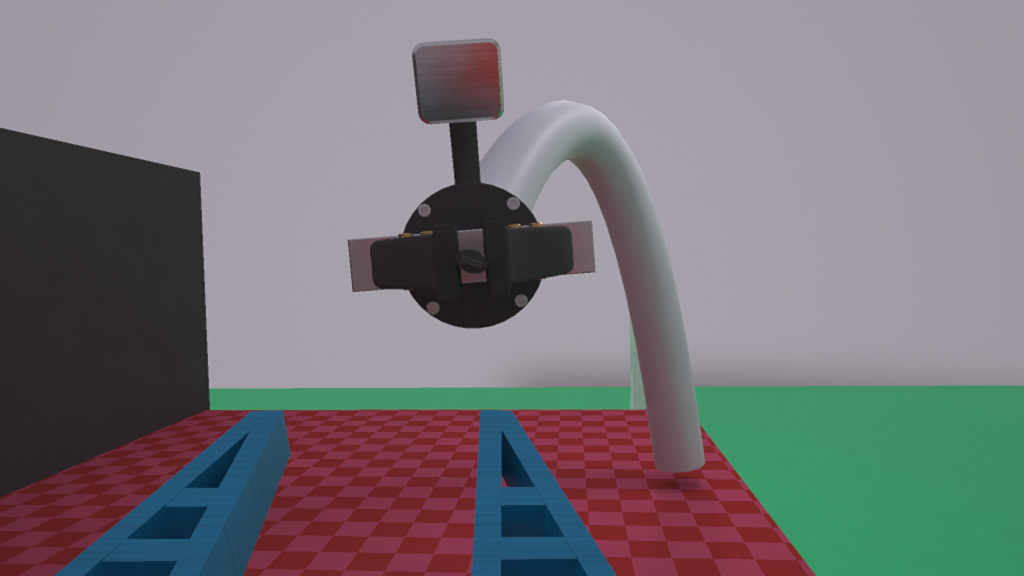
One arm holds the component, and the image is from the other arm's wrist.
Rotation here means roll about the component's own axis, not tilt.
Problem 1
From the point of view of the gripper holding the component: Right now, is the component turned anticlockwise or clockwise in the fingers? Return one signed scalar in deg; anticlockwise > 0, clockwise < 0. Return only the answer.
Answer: 25
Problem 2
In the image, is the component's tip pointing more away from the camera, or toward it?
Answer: Toward
